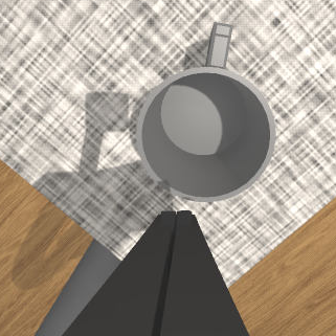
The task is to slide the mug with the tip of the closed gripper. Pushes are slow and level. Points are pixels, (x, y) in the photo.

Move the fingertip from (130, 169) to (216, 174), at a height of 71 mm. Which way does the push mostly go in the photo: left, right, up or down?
right

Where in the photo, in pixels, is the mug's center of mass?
(205, 114)

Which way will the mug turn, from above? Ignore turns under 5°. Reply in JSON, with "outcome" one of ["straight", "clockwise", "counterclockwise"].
{"outcome": "counterclockwise"}
